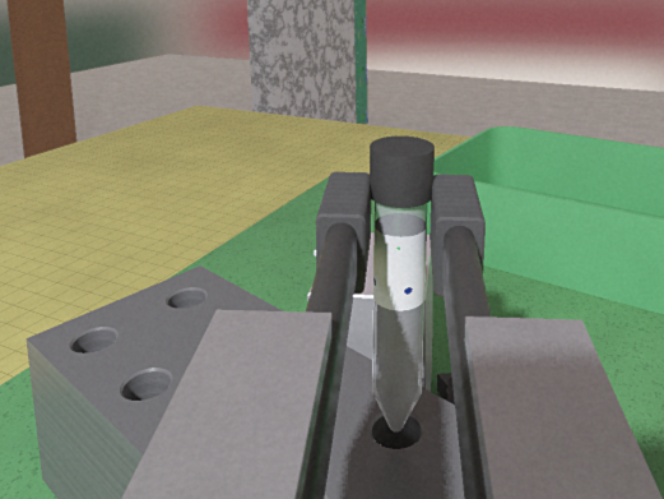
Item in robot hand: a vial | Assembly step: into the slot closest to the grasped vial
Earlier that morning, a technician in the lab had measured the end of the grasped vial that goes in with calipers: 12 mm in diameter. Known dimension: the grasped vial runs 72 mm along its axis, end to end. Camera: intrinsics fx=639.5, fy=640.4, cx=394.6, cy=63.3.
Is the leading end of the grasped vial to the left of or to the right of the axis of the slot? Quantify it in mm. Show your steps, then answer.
Tip at (396, 427), slot at (396, 428)
Gap along the axis ≈ 3.3 mm
Pushed straight in, it lands at (396, 439)
Its miss has a component of 0.5 px left
Scale that way ≈ 4.04 px/mm
Offset = 0.5 / 4.04 = 0.1 mm
=> Left, 0.1 mm
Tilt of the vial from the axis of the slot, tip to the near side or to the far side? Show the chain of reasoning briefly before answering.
Tip at (396, 427)
50 mm back along its center line: (400, 237)
If it were straight, that would be at (394, 234)
The difference has a component of 3.3 px to the near side
At about 1.9 px/mm, that's 3.3 / 1.9 = 1.7 mm
Its rear end leans asin(1.7 / 50) = 2° that way, so its tip points to the far side
=> Far side
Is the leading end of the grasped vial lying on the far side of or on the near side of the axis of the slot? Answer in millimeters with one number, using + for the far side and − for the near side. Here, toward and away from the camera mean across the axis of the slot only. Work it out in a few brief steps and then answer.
Tip at (396, 427), slot at (396, 428)
Gap along the axis ≈ 3.3 mm
Pushed straight in, it lands at (396, 439)
Its miss has a component of 11.2 px to the near side
Scale that way ≈ 2.99 px/mm
Offset = 11.2 / 2.99 = 3.7 mm
=> -3.7
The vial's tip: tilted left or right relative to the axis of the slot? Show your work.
Tip at (396, 427)
50 mm back along its center line: (400, 237)
If it were straight, that would be at (394, 234)
The difference has a component of 5.8 px right
At about 4.36 px/mm, that's 5.8 / 4.36 = 1.3 mm
Its rear end leans asin(1.3 / 50) = 1° that way, so its tip points left
=> Left
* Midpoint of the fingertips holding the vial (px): (400, 207)
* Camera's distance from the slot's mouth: 18.4 cm
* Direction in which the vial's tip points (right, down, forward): [-0.02, 0.98, 0.20]
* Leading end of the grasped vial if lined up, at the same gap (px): (396, 416)
